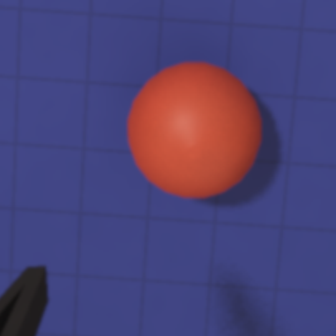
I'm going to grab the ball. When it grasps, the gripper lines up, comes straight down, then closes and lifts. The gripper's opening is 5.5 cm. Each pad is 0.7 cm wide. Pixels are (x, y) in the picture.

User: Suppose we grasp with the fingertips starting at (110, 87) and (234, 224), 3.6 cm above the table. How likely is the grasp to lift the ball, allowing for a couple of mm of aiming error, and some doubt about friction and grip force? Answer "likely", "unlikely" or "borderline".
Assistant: unlikely
